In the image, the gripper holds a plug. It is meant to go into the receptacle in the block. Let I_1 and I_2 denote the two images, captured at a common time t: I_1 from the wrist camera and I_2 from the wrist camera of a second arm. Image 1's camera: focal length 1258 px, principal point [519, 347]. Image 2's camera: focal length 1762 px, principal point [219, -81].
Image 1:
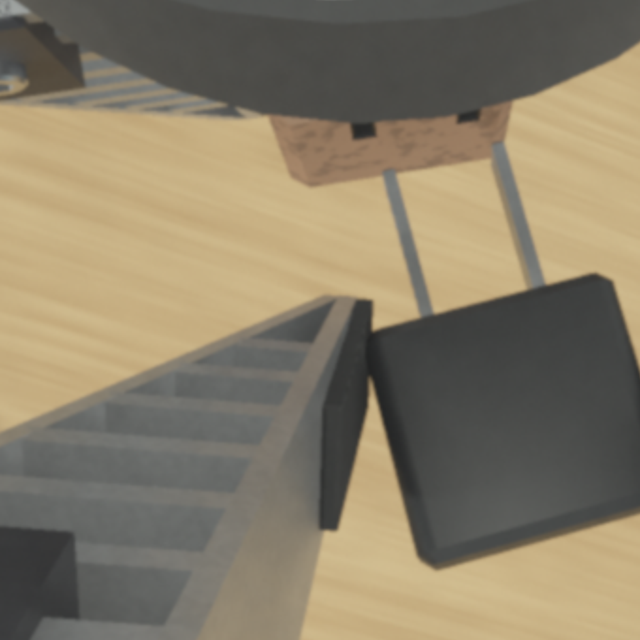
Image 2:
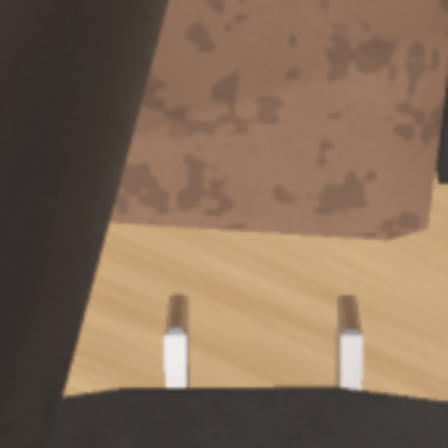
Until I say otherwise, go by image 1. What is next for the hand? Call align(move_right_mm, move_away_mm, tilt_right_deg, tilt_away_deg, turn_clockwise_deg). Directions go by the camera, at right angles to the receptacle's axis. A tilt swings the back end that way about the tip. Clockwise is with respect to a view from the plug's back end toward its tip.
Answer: align(-2.1, 4.2, -5, 5, 1)
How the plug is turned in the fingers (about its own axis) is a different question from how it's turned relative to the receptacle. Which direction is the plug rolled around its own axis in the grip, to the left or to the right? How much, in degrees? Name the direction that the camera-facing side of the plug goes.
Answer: 1 deg left
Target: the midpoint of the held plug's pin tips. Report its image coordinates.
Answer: [443, 164]
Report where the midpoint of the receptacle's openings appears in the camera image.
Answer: [416, 120]
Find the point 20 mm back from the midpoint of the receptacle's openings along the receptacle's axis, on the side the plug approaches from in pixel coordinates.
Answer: [446, 283]
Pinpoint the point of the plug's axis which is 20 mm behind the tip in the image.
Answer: [489, 327]
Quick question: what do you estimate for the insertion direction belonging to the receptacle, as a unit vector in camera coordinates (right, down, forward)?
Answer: [-0.19, -0.97, 0.13]
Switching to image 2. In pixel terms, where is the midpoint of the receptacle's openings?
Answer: [244, 196]
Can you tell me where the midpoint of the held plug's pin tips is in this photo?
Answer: [263, 311]
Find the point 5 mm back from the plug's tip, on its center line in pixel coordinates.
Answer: [263, 373]
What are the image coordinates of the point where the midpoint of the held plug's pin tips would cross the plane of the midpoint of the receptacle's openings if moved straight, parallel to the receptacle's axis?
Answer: [271, 226]
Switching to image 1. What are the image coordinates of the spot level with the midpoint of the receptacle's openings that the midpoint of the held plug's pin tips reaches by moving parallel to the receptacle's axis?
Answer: [432, 105]
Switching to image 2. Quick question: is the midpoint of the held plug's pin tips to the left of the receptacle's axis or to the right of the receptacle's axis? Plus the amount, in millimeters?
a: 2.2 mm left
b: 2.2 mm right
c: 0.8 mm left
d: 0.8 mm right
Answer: b
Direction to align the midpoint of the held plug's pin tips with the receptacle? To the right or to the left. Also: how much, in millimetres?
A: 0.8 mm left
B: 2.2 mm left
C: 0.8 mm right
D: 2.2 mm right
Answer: B
